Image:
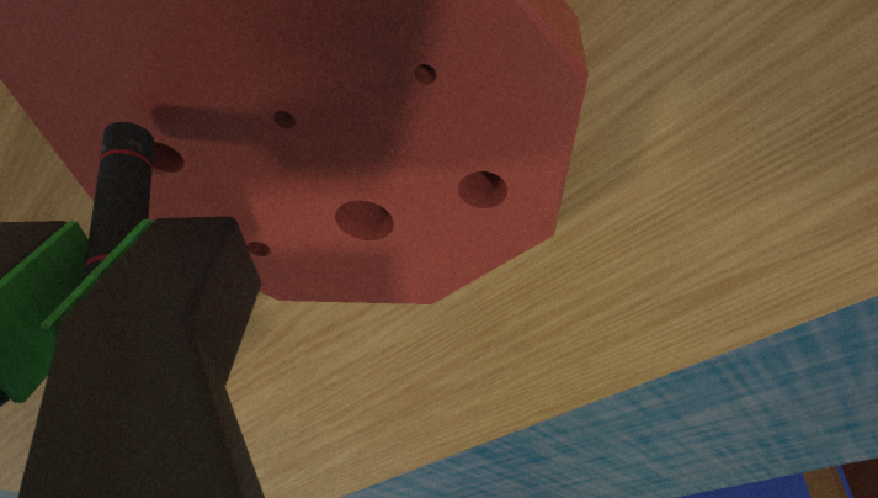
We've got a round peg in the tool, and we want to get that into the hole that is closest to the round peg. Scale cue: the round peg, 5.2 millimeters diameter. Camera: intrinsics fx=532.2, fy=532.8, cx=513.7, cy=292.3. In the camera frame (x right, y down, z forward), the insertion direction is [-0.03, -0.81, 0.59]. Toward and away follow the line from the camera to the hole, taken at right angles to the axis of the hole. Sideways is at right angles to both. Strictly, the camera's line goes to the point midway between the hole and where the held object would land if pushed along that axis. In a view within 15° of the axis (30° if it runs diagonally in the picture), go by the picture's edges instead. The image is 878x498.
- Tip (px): [129, 138]
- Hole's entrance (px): [161, 159]
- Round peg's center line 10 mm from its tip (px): [123, 197]
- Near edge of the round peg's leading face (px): [136, 124]
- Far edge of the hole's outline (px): [155, 170]
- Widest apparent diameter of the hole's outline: 47 px
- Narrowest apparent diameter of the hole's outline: 25 px
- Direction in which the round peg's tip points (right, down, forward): [-0.27, -0.83, 0.48]
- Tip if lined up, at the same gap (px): [152, 176]
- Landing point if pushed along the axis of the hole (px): [140, 121]
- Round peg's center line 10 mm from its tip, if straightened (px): [95, 193]
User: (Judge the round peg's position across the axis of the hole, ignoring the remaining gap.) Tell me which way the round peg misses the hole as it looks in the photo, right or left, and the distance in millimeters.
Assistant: Left, 4.2 millimeters
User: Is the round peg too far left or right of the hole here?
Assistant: left
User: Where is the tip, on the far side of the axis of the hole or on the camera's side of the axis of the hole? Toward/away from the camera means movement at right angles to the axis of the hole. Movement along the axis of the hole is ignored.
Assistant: Camera's side
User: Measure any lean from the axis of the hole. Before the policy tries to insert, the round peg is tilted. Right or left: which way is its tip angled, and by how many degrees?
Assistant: Left, 14 degrees
